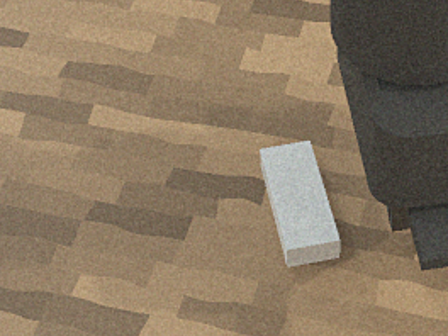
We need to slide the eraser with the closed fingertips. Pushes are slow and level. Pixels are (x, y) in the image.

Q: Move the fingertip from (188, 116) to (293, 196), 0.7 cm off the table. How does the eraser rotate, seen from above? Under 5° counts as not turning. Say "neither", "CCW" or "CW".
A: CW
